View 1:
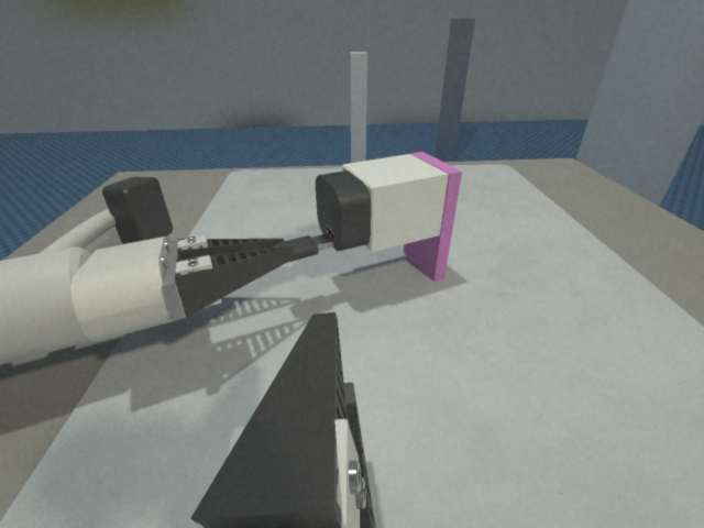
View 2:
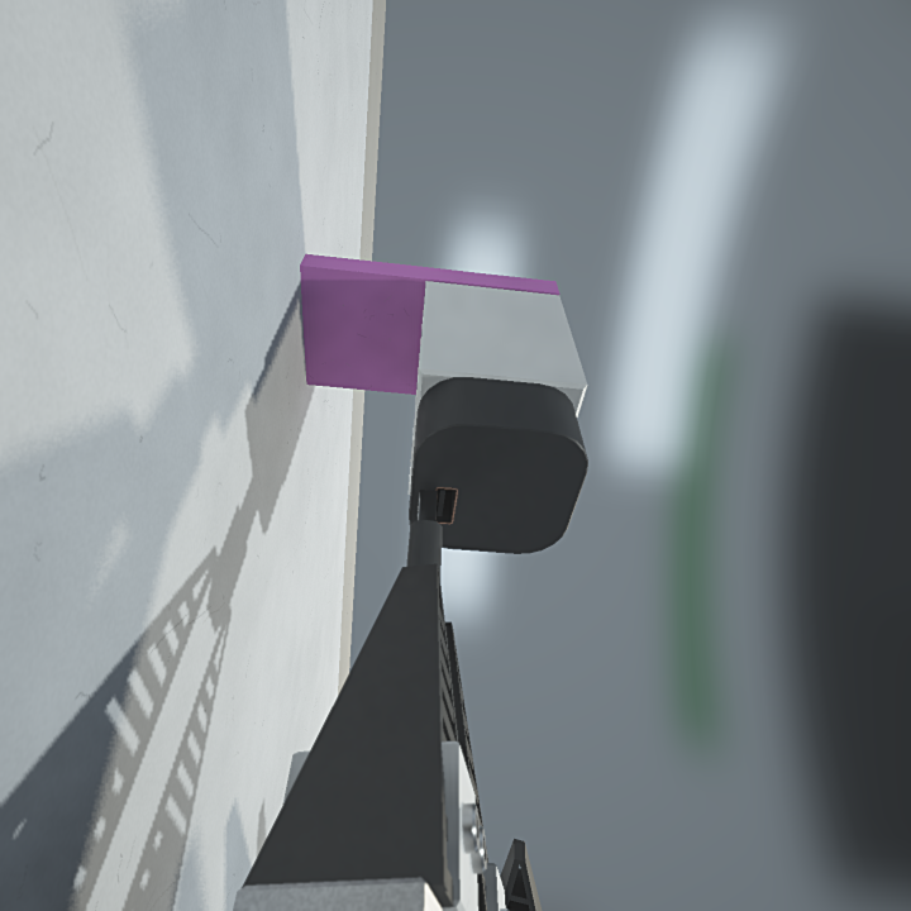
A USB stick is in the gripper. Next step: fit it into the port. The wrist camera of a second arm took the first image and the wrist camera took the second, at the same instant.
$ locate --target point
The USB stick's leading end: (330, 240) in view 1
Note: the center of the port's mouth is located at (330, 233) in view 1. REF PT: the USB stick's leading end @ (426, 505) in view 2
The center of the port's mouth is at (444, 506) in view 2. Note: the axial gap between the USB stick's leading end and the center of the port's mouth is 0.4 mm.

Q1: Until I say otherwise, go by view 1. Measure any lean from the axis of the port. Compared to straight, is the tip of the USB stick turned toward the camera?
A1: No
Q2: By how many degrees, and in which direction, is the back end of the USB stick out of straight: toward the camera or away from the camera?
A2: 2°, toward the camera
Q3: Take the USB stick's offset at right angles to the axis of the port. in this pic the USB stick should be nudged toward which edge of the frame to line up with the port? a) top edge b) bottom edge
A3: a
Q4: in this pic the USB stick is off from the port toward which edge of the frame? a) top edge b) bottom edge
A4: b
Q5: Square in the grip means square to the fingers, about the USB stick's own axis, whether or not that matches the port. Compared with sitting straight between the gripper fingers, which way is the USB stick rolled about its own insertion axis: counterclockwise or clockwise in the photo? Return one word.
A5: clockwise
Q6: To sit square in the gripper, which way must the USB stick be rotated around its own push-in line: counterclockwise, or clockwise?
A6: It must be rotated counterclockwise, by 14 degrees.
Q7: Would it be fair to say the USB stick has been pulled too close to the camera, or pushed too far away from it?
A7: pushed
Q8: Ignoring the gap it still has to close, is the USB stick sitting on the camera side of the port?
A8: No
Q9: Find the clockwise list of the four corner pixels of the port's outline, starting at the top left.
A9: (327, 226), (334, 234), (334, 241), (327, 232)
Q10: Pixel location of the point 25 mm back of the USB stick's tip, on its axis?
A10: (294, 249)
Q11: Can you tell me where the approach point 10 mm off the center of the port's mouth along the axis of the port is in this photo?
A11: (316, 237)
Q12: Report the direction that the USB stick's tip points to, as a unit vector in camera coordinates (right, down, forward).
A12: [0.89, -0.26, 0.36]
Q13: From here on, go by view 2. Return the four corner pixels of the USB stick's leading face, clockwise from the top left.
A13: (419, 488), (437, 490), (433, 521), (416, 519)
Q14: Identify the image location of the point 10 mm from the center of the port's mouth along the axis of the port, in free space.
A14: (444, 534)
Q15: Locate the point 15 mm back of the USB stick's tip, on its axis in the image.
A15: (423, 551)
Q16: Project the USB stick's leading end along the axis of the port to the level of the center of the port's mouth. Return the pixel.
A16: (426, 504)
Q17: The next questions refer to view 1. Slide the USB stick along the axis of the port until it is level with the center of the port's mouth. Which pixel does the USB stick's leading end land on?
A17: (331, 239)
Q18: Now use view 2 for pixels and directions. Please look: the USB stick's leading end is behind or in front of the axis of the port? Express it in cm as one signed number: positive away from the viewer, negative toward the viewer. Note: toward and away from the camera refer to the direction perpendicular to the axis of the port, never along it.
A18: 0.0
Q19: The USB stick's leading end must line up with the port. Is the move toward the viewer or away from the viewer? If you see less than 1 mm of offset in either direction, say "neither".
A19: neither
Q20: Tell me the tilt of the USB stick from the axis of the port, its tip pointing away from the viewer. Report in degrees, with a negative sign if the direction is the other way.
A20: -2
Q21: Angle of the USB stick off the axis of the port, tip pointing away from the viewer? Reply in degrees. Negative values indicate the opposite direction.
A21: -2
